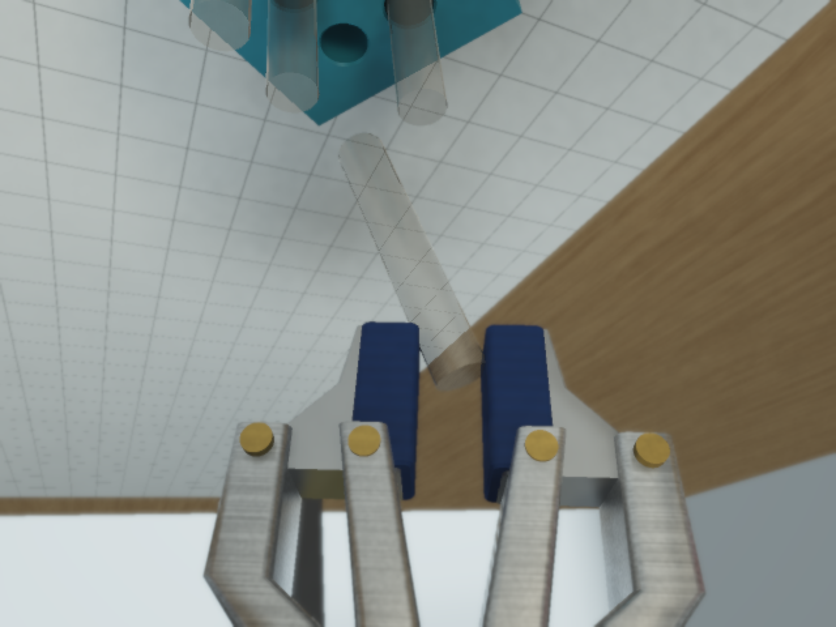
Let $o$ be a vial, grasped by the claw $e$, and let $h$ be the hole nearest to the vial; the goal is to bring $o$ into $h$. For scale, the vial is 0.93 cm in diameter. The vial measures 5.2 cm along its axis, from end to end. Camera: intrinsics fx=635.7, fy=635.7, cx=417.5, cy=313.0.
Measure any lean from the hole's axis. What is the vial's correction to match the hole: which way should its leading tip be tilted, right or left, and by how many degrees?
Right, 16 degrees
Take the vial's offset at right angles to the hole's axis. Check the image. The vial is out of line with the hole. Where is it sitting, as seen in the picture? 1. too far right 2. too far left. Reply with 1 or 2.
1
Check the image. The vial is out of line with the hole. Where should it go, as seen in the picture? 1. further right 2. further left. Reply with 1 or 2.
2
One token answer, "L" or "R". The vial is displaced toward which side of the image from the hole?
R
